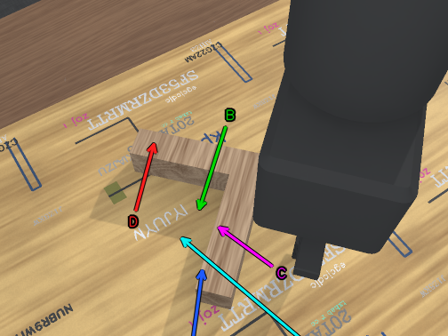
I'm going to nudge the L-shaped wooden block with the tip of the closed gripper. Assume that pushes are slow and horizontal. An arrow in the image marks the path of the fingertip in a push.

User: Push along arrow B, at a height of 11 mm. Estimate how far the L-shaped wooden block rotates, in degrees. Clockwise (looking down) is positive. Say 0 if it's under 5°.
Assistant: -9
